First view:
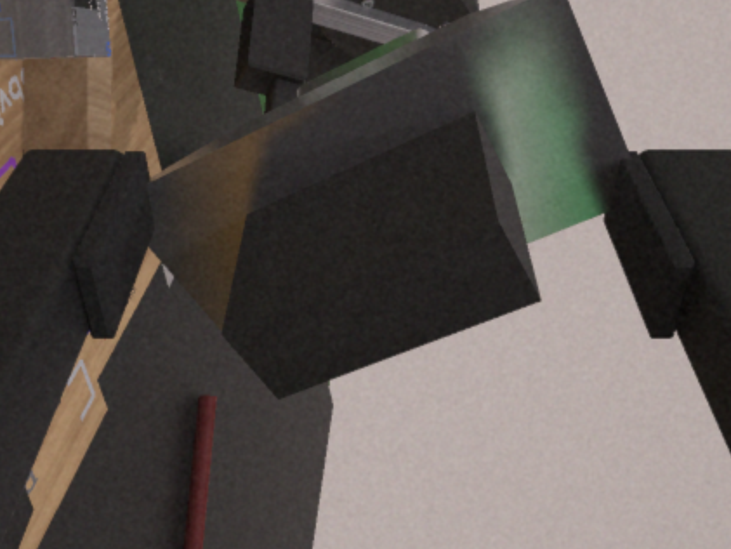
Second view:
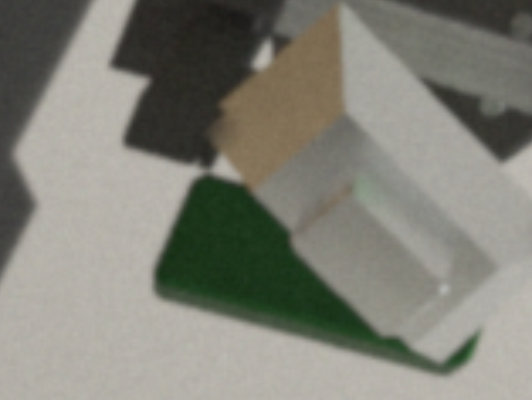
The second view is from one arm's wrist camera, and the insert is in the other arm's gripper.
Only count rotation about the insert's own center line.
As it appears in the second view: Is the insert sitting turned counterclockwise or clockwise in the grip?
clockwise

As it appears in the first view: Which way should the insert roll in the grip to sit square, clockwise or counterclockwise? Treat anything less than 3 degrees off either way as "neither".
clockwise

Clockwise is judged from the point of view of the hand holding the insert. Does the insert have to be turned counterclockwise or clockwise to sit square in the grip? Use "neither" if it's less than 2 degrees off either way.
clockwise

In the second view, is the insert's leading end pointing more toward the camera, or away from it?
toward

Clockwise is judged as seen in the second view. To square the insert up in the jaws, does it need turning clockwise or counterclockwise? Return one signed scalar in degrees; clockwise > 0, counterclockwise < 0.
-28
